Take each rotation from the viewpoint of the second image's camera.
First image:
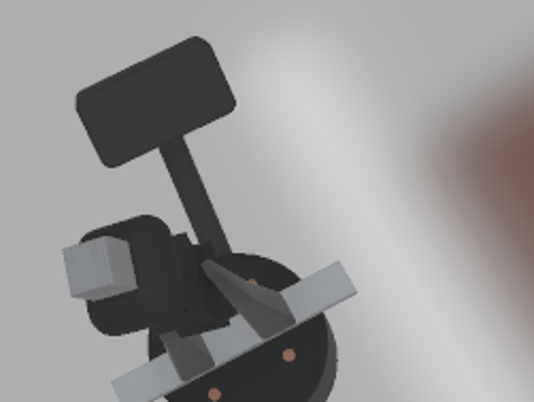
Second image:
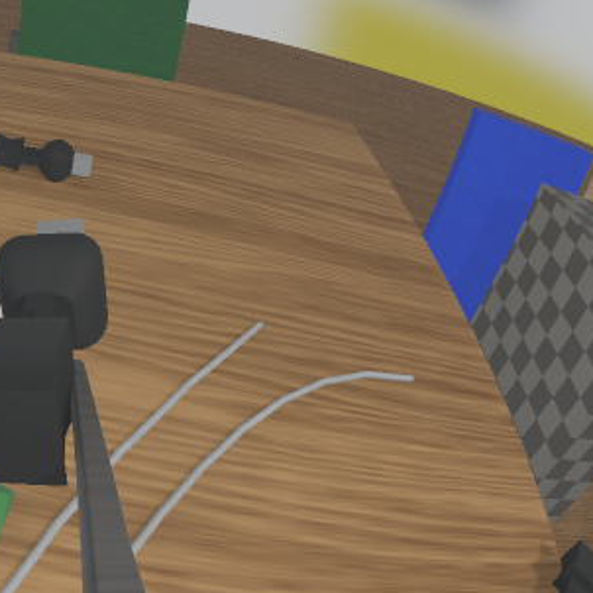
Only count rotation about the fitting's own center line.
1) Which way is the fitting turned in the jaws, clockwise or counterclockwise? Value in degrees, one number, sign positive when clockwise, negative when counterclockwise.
-15
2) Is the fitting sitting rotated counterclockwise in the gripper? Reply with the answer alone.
Yes
